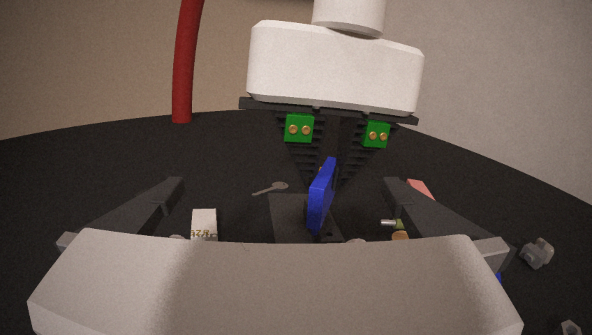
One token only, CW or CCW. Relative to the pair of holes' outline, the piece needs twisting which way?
CCW

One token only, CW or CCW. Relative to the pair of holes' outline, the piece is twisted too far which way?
CW

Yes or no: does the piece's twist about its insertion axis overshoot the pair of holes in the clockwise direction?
Yes

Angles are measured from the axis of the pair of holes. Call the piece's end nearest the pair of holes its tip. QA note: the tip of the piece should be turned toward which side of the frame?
Left

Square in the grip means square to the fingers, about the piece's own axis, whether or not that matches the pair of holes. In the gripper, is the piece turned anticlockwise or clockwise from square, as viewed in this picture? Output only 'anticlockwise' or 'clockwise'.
clockwise

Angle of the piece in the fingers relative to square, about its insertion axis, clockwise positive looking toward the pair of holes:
+27°

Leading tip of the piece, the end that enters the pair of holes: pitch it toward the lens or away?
Toward the lens

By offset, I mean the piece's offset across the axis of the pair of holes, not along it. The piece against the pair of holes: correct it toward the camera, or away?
away
